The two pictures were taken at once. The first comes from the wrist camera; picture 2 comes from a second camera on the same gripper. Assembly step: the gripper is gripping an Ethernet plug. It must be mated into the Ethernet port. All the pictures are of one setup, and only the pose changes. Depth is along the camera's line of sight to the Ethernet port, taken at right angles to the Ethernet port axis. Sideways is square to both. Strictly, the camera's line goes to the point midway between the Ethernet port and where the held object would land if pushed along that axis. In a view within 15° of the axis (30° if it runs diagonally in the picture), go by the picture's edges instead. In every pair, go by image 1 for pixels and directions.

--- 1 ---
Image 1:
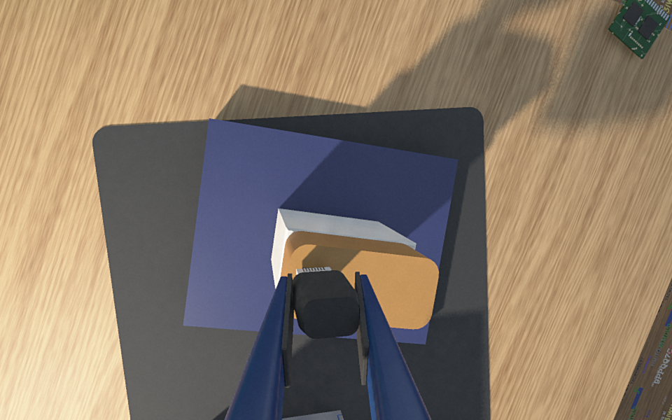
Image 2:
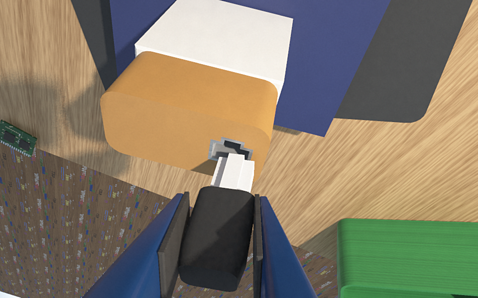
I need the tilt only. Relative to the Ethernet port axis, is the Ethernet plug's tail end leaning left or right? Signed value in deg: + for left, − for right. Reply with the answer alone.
0
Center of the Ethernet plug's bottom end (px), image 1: (313, 277)
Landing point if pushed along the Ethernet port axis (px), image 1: (312, 275)
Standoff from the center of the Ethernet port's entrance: 2 mm

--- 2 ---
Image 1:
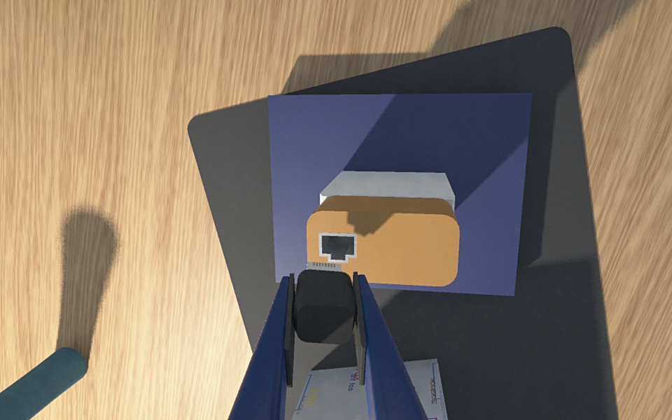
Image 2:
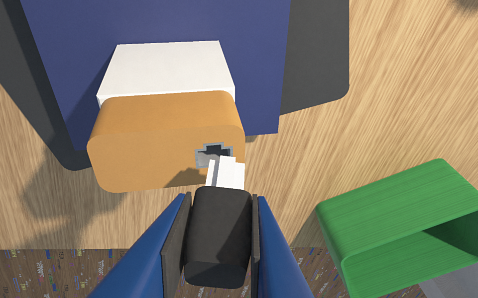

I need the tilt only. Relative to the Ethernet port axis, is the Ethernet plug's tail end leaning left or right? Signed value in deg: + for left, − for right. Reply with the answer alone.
-10
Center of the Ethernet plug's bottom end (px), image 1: (323, 271)
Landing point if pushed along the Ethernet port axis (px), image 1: (330, 258)
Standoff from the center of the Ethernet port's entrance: 14 mm

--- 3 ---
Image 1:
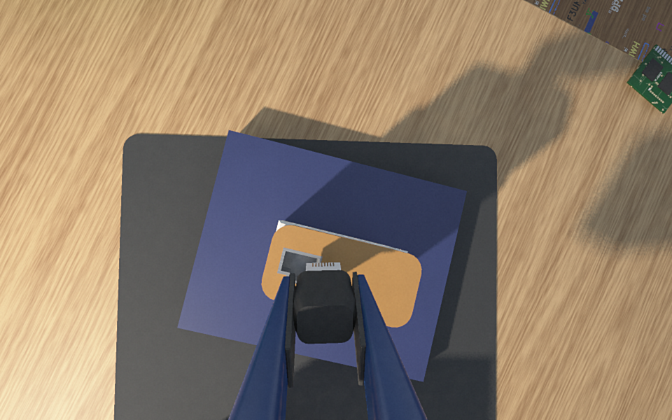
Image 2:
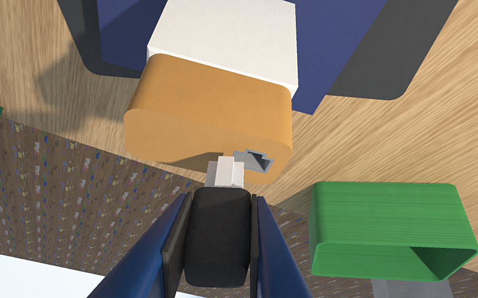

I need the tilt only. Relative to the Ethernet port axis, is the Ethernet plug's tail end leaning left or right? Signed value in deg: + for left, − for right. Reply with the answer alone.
+2
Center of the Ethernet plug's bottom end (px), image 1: (323, 271)
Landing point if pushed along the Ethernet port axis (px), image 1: (322, 270)
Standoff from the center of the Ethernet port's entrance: 5 mm

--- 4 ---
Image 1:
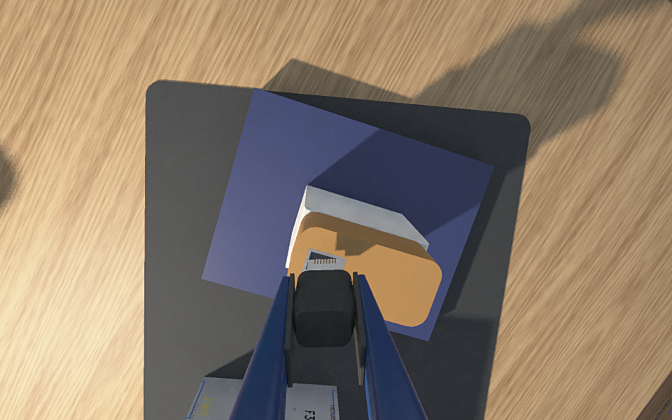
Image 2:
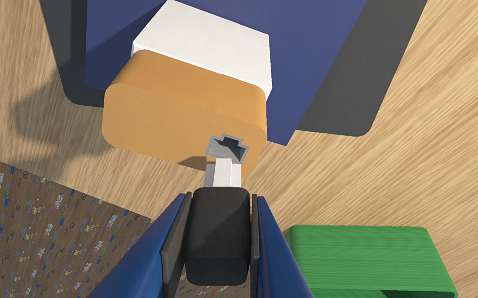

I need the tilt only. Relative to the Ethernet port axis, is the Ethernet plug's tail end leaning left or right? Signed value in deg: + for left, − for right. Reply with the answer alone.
+3
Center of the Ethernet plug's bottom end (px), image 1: (325, 267)
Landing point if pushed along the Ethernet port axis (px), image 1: (324, 259)
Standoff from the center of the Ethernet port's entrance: 9 mm

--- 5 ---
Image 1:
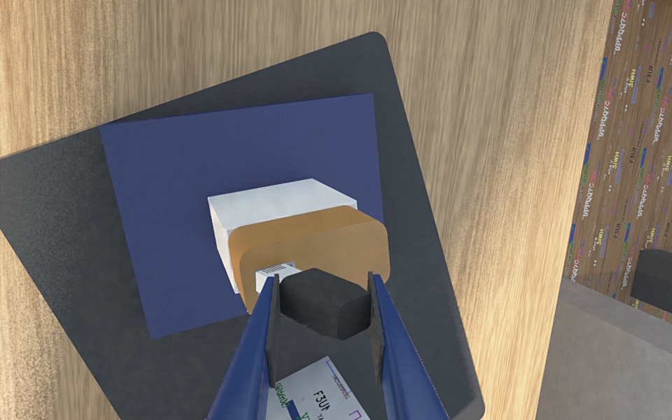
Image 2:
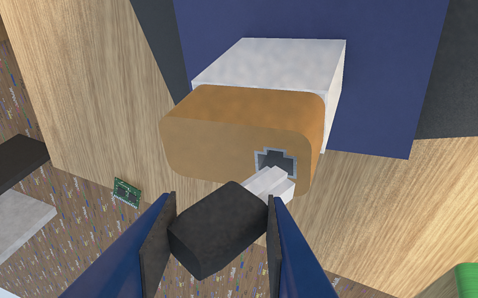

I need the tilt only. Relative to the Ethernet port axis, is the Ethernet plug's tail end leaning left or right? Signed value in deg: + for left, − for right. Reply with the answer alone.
-24
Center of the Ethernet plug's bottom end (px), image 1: (270, 276)
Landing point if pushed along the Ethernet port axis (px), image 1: (267, 272)
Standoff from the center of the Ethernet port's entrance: 5 mm

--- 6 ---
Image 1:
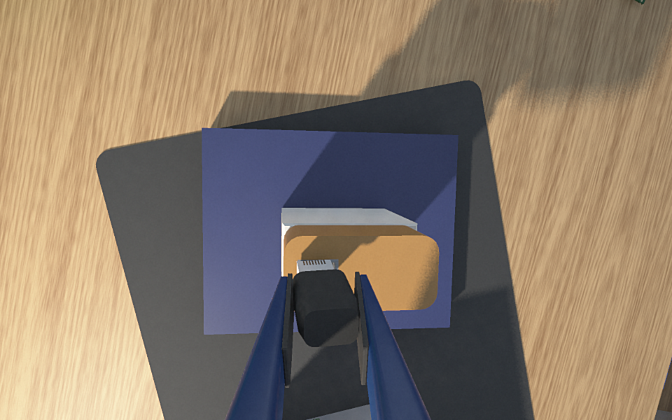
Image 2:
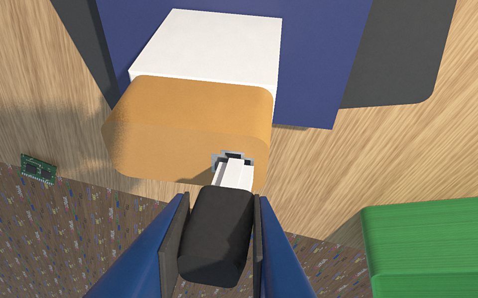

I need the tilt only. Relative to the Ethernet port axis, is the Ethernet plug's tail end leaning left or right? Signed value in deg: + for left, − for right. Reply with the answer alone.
-3
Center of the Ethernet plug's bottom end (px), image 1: (313, 269)
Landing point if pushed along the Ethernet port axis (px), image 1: (313, 268)
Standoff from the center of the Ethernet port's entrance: 1 mm
